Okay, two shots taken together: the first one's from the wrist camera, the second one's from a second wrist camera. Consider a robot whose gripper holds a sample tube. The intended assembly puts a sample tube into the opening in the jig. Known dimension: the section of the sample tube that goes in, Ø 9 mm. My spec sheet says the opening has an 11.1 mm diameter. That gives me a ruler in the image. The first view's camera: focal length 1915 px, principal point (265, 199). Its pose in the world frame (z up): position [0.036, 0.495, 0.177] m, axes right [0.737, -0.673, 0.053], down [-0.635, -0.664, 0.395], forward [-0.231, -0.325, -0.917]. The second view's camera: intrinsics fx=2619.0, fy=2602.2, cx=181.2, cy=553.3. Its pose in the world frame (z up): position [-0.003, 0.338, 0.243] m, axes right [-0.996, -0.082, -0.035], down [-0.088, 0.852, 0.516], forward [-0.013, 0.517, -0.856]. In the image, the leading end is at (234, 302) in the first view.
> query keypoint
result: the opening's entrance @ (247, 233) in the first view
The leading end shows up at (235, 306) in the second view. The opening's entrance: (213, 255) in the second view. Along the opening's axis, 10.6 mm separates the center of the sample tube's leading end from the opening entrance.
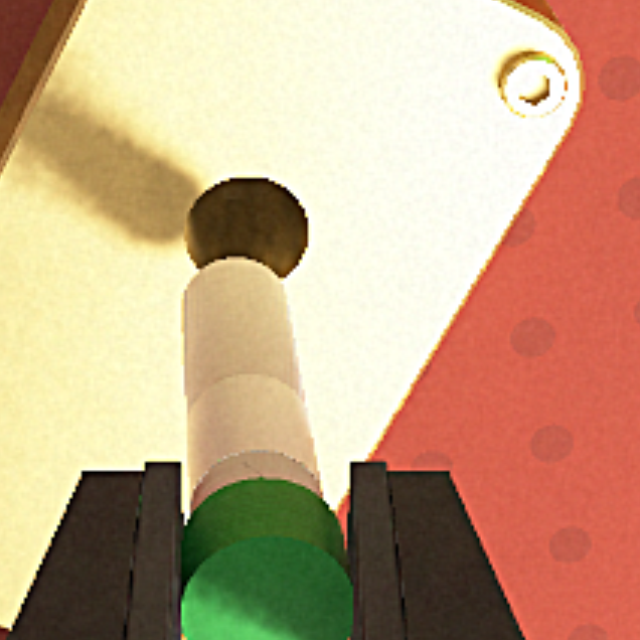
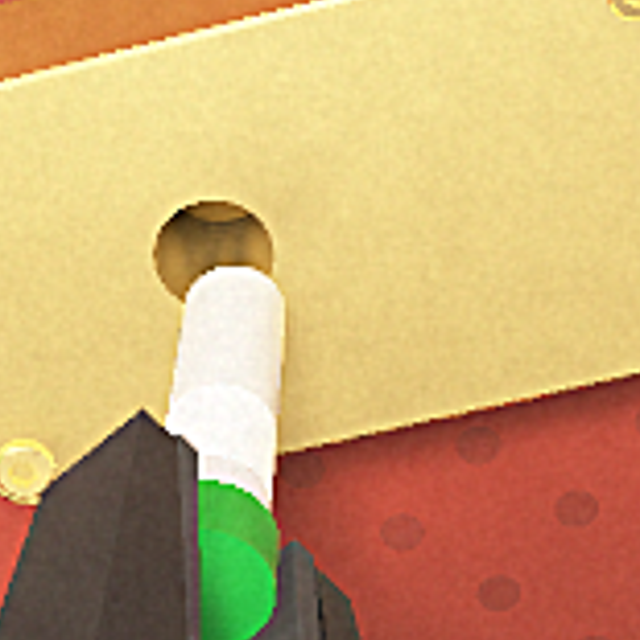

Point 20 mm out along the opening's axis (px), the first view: (258, 338)
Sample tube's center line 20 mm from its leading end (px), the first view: (246, 413)
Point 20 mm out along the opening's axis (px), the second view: (208, 353)
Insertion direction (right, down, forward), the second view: [0.03, -0.52, 0.86]
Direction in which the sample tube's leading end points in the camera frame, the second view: [0.07, -0.53, 0.84]
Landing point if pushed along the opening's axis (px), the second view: (237, 257)
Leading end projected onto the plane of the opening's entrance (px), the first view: (229, 249)
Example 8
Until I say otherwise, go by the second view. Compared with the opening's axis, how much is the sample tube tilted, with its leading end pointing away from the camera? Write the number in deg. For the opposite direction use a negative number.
-1
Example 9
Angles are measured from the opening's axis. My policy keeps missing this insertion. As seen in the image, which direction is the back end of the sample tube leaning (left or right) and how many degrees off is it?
Left, 2 degrees
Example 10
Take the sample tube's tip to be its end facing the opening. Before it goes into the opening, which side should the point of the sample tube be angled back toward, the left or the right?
It should be angled back toward the left.
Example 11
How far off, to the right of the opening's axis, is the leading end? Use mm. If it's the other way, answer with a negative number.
2
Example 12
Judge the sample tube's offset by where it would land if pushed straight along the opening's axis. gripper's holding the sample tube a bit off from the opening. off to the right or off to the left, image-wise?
to the right
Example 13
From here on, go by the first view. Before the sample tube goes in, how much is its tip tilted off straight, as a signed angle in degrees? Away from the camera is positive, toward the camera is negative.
+2°
